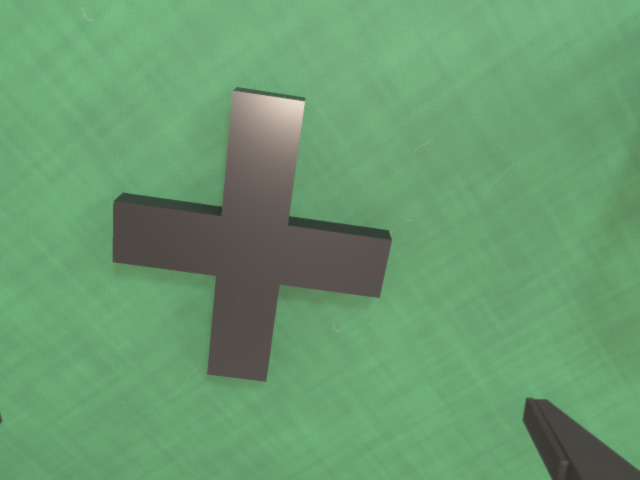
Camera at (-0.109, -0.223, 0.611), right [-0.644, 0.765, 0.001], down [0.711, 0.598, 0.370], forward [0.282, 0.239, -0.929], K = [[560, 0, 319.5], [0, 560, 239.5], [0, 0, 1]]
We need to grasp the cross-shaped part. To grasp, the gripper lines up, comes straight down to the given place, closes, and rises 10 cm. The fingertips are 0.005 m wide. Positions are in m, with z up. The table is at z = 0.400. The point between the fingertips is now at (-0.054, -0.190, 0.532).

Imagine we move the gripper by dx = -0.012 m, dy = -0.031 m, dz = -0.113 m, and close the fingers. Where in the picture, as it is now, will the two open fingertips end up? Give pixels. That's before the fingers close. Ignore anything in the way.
(110, 125) and (376, 125)

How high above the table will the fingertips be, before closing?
0.018 m

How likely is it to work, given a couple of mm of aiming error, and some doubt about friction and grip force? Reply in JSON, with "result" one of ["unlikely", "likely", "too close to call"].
{"result": "unlikely"}

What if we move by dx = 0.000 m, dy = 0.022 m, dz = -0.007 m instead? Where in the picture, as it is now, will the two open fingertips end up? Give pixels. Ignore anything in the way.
(118, 445) and (586, 444)
